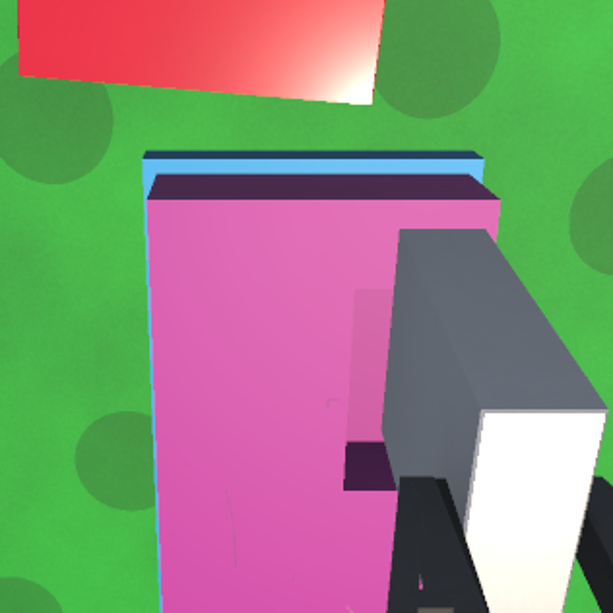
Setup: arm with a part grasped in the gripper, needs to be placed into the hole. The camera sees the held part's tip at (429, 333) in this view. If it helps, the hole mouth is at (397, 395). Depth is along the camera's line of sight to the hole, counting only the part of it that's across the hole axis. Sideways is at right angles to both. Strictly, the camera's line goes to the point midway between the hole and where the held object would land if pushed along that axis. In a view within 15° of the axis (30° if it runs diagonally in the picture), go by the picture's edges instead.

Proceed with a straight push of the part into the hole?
Not yet. Swing the part's rear end 2° right and 4° closer to the camera, pivoting on its tip. Shift the part 0.0103 m left and 0.0158 m farther from the camera. Then slide it straight in.

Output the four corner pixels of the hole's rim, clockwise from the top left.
(354, 289), (457, 289), (436, 490), (343, 490)

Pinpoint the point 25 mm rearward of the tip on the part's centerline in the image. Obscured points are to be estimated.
(455, 395)

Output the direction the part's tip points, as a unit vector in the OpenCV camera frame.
[0.00, -0.55, 0.84]

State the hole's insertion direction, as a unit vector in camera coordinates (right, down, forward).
[0.00, -0.47, 0.88]

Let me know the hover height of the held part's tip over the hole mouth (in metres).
0.0186

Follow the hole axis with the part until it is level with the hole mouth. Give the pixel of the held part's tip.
(413, 304)
